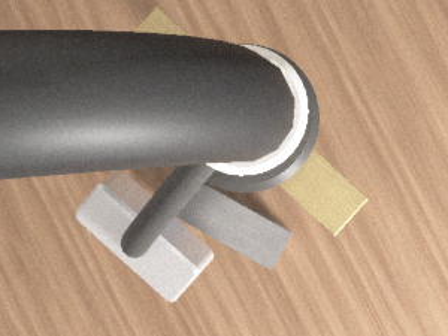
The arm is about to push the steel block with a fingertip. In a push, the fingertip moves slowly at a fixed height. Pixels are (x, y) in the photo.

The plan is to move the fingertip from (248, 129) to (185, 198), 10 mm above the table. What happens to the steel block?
It slides, and turns counterclockwise by about 25° (seen from above).
